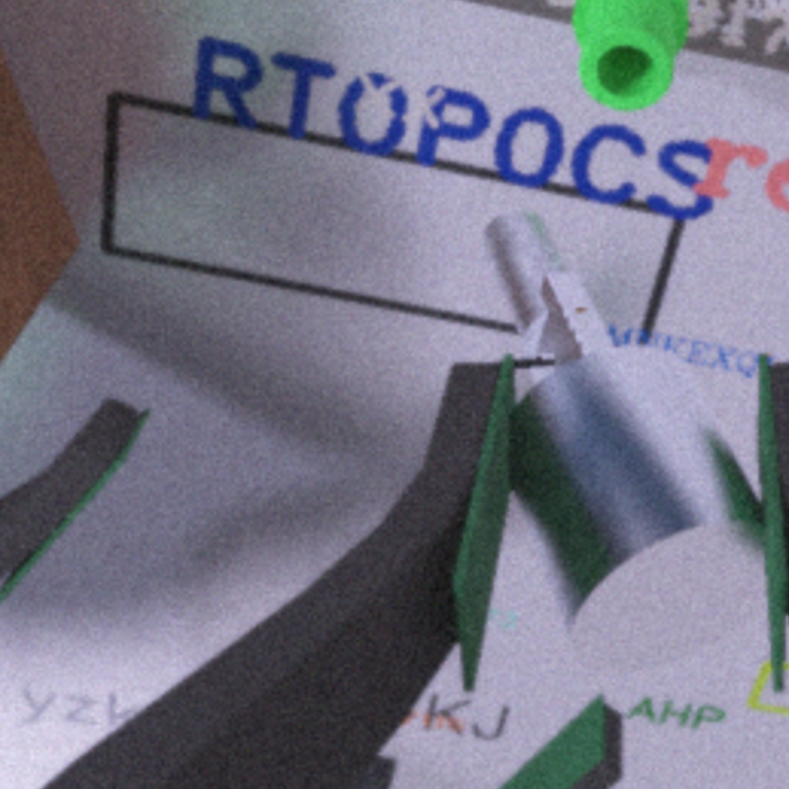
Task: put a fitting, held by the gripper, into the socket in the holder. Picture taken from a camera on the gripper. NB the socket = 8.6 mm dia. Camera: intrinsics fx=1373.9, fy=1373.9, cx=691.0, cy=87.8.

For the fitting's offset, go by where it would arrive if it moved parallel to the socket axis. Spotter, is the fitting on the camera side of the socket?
No

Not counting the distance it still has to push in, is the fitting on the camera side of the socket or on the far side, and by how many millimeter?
On the far side, 3.9 mm.

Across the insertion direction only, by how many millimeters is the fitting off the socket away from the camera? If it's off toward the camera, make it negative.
+3.9 mm

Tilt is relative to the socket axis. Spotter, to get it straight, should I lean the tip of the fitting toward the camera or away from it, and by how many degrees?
Away from the camera, 5.0°

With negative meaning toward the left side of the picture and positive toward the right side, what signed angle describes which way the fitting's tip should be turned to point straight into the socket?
+24.7°

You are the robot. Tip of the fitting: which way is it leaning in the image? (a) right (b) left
b

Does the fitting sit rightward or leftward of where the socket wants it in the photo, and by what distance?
Leftward, 11.5 mm

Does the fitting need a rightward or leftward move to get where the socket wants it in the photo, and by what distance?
Rightward, 11.5 mm
